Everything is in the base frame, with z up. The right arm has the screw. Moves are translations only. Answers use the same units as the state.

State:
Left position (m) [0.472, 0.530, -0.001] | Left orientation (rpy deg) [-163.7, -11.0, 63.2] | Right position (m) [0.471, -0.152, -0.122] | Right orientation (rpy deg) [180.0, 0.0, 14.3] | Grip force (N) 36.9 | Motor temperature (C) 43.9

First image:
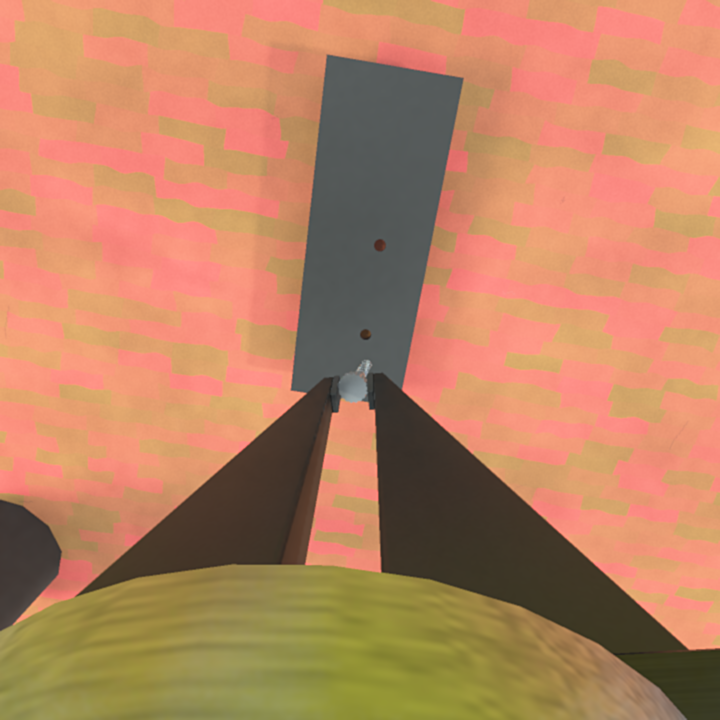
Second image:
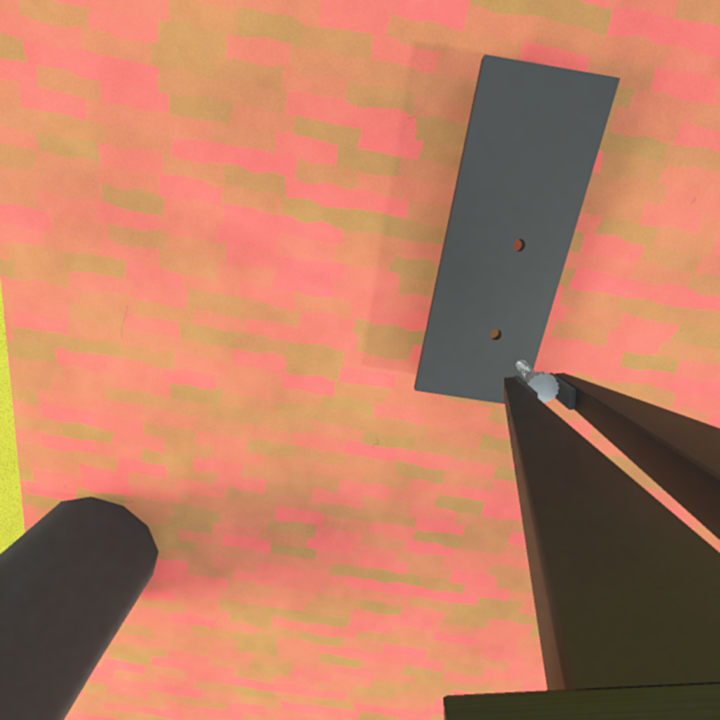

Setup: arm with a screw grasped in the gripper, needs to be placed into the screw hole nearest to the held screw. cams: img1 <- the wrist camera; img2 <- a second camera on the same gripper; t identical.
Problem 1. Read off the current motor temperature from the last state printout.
43.9 C
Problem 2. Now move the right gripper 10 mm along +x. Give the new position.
[0.481, -0.152, -0.122]
